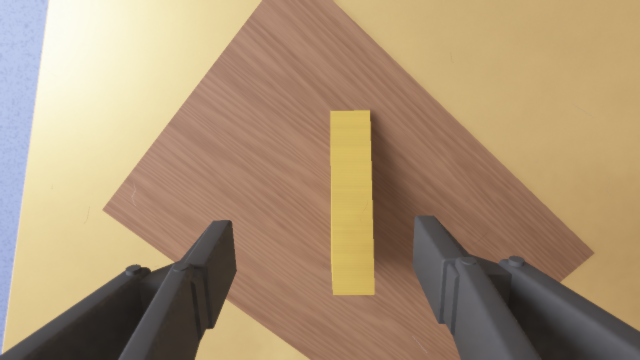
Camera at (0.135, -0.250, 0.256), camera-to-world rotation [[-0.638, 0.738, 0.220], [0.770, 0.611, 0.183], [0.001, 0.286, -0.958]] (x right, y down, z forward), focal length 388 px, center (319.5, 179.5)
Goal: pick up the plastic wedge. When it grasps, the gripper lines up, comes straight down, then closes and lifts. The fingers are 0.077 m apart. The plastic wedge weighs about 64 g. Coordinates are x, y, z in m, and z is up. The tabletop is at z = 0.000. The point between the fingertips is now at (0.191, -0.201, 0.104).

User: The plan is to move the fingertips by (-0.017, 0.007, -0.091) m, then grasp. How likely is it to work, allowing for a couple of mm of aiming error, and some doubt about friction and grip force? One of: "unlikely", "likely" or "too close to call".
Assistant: likely
